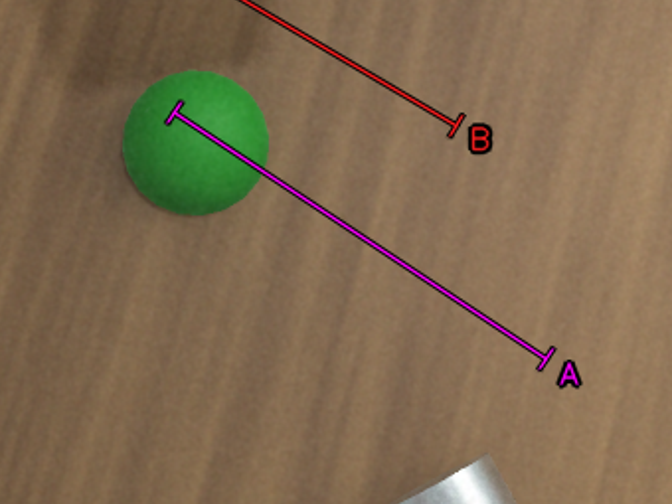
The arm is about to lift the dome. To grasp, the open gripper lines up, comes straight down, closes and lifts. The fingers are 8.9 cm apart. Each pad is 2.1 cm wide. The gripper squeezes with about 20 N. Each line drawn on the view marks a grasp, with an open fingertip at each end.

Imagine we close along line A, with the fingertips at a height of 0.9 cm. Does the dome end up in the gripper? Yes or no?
No
